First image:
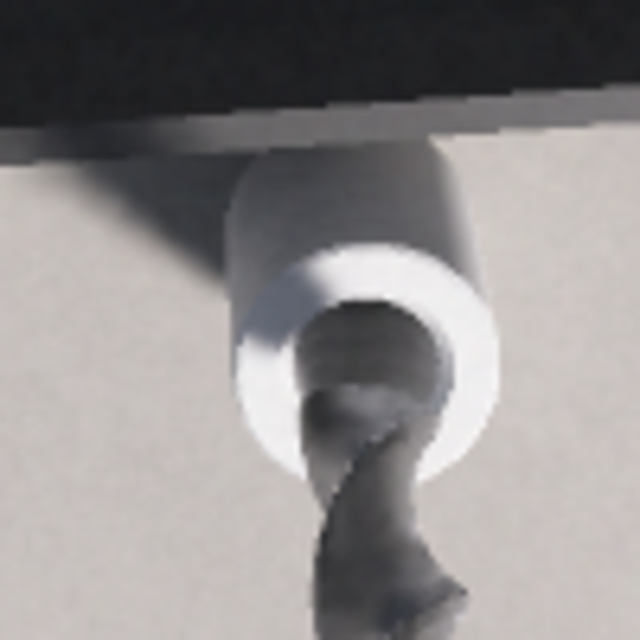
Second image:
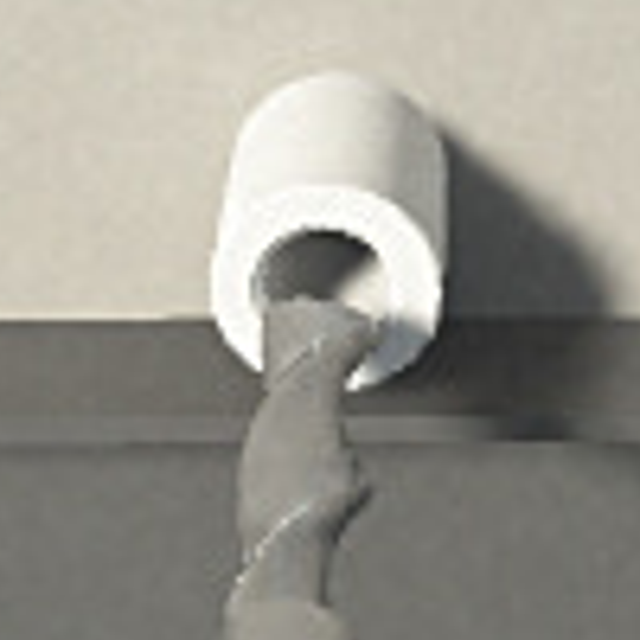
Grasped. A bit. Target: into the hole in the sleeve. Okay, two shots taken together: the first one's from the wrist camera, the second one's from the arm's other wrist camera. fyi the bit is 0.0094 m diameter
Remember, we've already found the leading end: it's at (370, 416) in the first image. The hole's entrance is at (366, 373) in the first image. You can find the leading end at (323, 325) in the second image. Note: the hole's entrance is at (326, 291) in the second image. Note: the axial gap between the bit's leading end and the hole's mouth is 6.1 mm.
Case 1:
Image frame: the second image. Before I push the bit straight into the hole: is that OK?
Yes. It's lined up and straight, so push it straight in.
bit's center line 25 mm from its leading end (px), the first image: (391, 603)
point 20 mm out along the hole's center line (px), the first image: (383, 513)
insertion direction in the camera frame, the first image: [-0.07, -0.60, 0.80]
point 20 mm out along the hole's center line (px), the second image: (312, 414)
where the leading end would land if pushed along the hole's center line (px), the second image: (327, 290)
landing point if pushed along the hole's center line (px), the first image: (365, 375)
